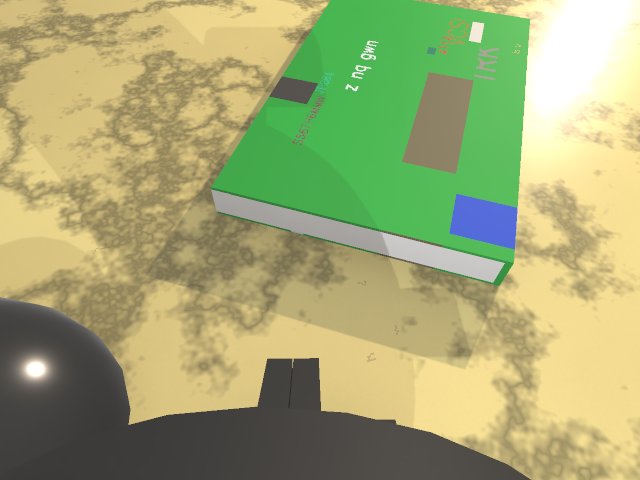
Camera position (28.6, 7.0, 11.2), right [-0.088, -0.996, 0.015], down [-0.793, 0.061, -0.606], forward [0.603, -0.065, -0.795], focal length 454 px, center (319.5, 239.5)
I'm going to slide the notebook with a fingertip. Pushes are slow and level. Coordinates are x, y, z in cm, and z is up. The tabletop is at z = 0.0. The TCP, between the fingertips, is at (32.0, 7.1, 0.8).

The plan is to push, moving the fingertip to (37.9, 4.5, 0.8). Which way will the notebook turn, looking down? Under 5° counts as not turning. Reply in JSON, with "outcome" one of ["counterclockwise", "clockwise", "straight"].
{"outcome": "straight"}

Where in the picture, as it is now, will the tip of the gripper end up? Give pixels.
(365, 200)

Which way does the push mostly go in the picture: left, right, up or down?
up

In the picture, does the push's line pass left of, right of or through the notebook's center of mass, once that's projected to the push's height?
Through it

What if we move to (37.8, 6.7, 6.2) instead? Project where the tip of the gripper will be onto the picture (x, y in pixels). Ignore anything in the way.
(291, 37)
